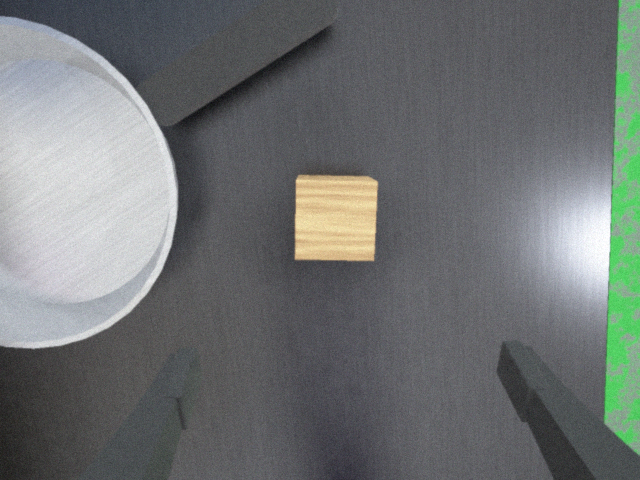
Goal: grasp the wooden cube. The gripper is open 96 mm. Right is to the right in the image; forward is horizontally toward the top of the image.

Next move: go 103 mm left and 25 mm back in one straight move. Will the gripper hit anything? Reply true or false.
false
